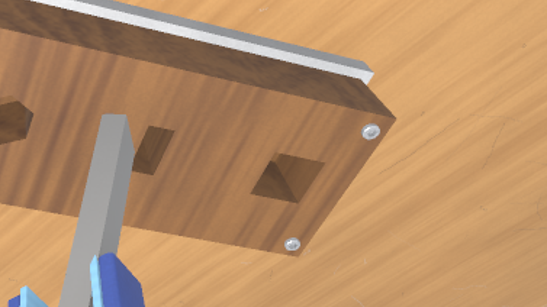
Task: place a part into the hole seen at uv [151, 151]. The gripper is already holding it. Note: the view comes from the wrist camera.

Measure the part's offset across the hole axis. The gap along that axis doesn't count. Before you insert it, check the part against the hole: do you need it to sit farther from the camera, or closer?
Farther
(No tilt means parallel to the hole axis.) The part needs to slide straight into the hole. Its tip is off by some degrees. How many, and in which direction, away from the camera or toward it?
11 degrees, toward the camera.
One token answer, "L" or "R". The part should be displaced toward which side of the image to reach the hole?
R
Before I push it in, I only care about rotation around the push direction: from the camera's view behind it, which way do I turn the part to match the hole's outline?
Clockwise
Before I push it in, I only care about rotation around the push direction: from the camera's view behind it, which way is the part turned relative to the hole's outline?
Counterclockwise
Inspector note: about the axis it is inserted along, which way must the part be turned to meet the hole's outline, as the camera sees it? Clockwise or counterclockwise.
clockwise
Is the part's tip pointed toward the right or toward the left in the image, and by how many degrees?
Toward the right, 20°
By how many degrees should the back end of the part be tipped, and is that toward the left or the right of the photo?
20°, toward the right.
